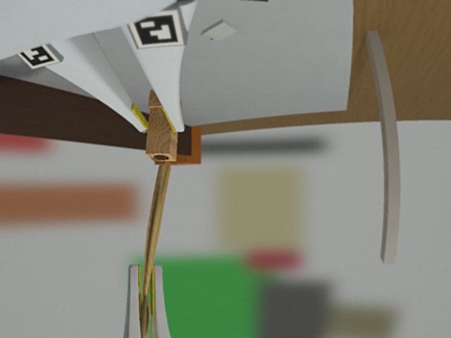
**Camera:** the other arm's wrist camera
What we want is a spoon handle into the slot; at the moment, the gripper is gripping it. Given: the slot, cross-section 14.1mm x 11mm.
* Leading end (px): [166, 162]
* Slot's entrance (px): [161, 157]
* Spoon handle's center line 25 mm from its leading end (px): [159, 195]
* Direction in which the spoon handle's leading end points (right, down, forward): [0.15, -0.96, 0.22]
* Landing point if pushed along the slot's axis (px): [166, 157]
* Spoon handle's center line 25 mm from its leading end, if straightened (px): [164, 196]
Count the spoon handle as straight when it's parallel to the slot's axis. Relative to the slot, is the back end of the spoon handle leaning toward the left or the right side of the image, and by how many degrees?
Toward the left side, 9 degrees
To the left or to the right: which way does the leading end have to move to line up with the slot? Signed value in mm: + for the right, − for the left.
-3.6
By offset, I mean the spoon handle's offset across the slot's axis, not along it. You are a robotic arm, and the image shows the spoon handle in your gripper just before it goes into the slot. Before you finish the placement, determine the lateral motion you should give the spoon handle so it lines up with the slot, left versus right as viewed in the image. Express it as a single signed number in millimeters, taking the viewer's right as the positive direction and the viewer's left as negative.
-3.6 mm
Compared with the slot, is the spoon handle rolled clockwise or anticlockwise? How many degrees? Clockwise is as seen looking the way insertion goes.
Can't tell exactly from this view: probably between 46° clockwise and 15° clockwise. A closer look or another angle would help.
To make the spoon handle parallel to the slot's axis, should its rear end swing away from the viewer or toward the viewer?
Toward
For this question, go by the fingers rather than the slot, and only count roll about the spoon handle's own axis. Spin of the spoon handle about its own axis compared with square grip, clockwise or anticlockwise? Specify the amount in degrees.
Unclear from this view: somewhere between 18° clockwise and 13° anticlockwise. A closer look or another angle would help.
